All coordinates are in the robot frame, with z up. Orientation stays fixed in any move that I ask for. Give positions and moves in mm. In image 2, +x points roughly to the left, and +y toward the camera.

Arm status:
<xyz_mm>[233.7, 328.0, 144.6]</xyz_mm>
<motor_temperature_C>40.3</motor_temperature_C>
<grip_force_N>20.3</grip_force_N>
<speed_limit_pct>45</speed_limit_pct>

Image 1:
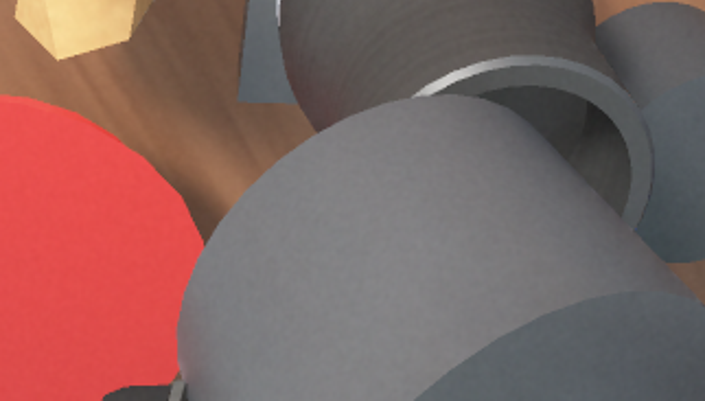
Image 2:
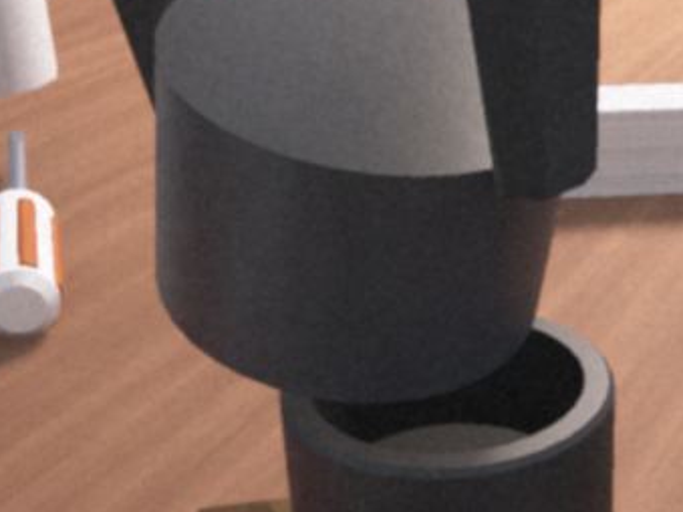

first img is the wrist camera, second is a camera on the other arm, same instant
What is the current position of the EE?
[233.7, 328.0, 144.6]

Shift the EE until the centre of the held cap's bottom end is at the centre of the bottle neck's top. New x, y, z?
[220.8, 338.3, 135.9]
